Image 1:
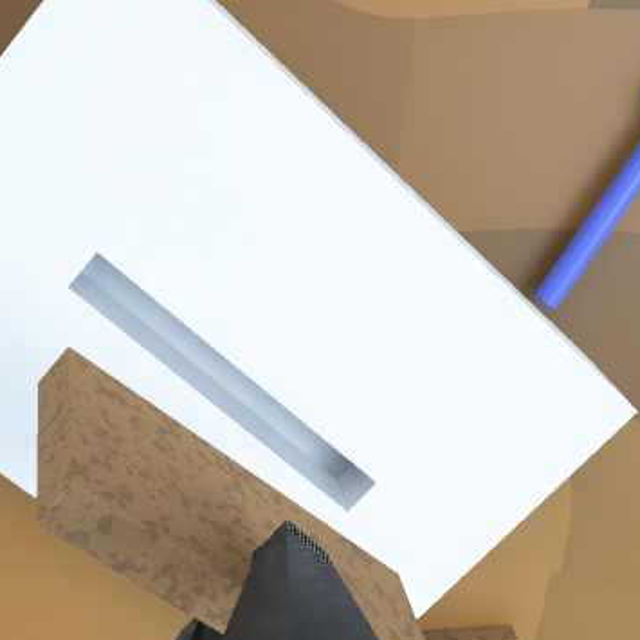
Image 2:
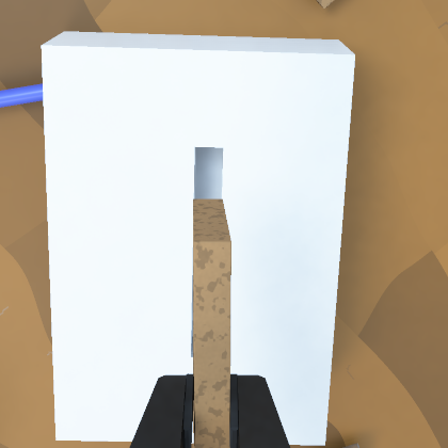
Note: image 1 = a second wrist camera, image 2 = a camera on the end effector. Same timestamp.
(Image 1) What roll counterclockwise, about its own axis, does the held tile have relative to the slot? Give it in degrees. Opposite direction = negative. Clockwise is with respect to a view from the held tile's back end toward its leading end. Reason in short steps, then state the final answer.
Across its leading end, its midline runs from [216, 500] to [246, 468]
Matched to the slot, that would run from [216, 499] to [247, 468]
So it's rolled about 1° counterclockwise
So: 1
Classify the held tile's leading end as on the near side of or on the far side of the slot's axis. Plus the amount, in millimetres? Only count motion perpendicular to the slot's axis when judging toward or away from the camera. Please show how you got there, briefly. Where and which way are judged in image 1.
Image 1: leading end at [231, 484], slot at [229, 389]
Image 2: leading end at [207, 331], slot at [206, 256]
Let g be the gap along the axis, d the offset away from image 1's camera, and s the offset to the right in image 1
s ≈ -1.9 mm
In image 1 it looks 13.8 mm out along the axis: 0.36 g + 0.93 d + 0.01 s = 13.8
In image 2 it looks 17.5 mm out along the axis: 0.42 g - 0.7 d - 0.58 s = 17.5
Solving: g = 38.8 mm, d = -0.2 mm
So: near side, 0.2 mm
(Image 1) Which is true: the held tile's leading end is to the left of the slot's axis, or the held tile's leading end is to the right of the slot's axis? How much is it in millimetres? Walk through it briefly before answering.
Leading end at [231, 484], slot at [229, 389]
Gap along the axis ≈ 38.9 mm
Pushed straight in, it lands at [218, 389]
Its miss has a component of 10.9 px left
Scale that way ≈ 5.69 px/mm
Offset = 10.9 / 5.69 = 1.9 mm
So: left, 1.9 mm
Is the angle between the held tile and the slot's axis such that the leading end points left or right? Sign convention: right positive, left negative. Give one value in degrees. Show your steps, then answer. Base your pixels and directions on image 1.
Leading end at [231, 484]
20 mm back along its center line: [249, 562]
If it were straight, that would be at [240, 548]
The difference has a component of 7.1 px right
At about 7.45 px/mm, that's 7.1 / 7.45 = 1.0 mm
Its back end leans asin(1.0 / 20) = 3° that way, so its leading end points left
So: -3
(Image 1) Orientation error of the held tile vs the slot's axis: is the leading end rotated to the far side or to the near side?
near side
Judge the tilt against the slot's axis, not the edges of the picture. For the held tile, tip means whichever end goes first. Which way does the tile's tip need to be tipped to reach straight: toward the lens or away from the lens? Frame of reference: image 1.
Away from the lens, by 7°.
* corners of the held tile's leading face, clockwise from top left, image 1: [68, 345], [398, 572], [368, 601], [38, 381]
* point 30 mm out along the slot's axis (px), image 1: [240, 459]
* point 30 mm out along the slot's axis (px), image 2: [203, 307]
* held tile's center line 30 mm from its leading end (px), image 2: [211, 393]
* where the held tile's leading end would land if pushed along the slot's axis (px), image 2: [210, 261]
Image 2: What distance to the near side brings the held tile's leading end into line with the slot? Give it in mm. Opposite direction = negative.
1.5
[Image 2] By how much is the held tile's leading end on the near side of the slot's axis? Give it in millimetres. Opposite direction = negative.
-1.5
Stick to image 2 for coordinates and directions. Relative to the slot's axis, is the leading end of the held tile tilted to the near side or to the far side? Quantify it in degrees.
far side, 7°
